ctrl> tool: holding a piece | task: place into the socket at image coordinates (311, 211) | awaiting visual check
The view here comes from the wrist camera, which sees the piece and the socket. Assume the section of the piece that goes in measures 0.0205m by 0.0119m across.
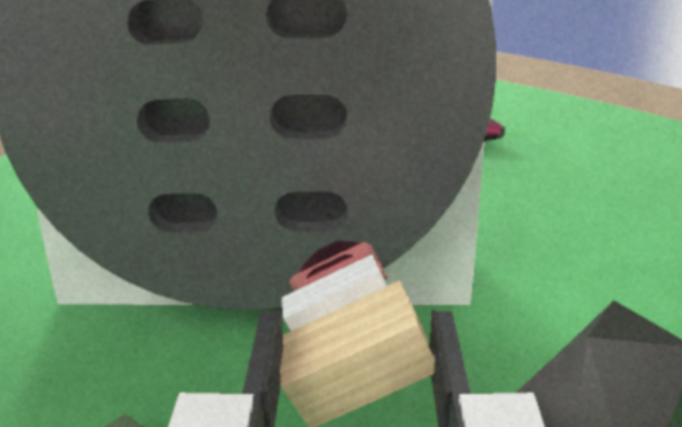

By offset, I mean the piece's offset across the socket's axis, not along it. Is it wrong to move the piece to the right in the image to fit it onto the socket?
Yes

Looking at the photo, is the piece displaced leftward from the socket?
No

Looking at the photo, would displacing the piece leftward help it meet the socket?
Yes

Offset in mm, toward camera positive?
-7.2 mm

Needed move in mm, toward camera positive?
7.2 mm

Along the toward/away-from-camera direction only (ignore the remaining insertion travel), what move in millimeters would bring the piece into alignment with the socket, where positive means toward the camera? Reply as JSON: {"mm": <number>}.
{"mm": 7.2}

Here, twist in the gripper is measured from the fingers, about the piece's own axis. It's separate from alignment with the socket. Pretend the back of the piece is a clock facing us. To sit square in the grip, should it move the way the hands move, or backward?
It should move the way the hands move, 25°.

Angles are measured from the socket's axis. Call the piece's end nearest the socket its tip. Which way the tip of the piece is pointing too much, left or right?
It points too much to the left.

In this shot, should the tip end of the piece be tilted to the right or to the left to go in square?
It should be tilted to the right.

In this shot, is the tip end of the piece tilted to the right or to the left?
It's tilted to the left.

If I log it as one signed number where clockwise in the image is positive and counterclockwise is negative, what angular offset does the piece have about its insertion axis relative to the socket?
-25°
